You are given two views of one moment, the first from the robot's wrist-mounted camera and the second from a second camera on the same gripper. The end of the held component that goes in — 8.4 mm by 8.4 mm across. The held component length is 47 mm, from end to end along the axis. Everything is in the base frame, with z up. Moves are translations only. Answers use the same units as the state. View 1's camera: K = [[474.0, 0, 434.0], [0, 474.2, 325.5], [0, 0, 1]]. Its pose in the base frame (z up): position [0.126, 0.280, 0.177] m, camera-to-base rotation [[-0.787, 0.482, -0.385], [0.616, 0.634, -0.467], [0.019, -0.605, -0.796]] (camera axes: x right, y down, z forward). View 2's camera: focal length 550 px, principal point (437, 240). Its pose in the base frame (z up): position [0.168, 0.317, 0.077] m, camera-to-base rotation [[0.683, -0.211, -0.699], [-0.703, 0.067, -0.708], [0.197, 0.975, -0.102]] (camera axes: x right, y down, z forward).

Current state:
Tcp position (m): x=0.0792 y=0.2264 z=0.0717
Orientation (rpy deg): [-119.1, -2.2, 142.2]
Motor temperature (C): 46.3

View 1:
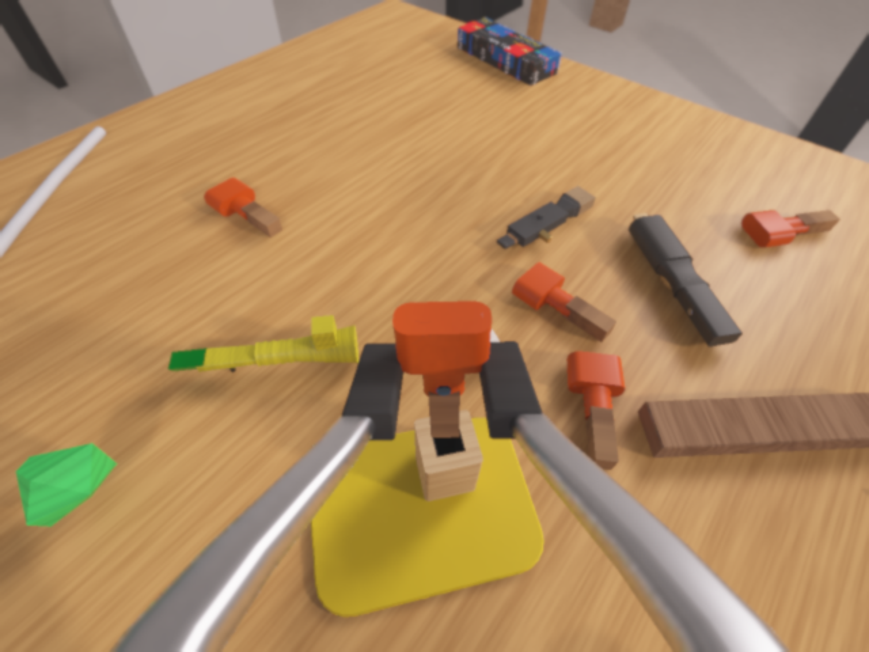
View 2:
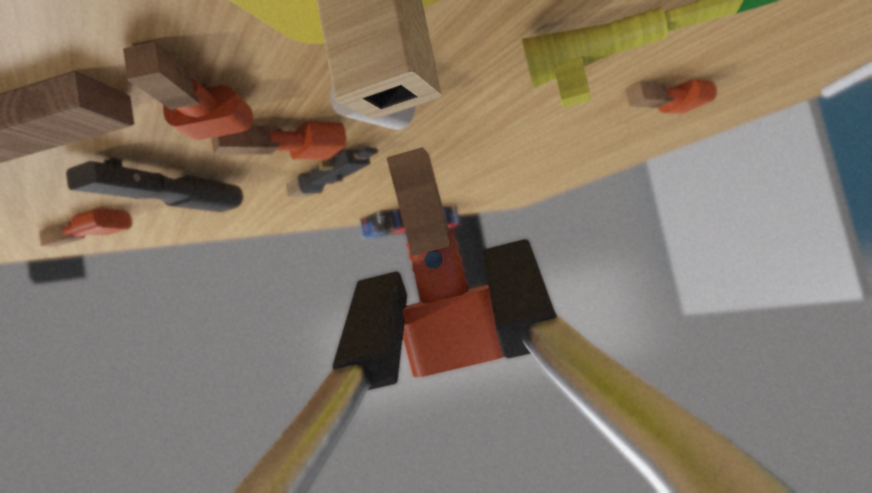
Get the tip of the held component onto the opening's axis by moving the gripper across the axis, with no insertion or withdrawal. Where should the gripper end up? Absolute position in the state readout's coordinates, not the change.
x=0.0772 y=0.2262 z=0.0717
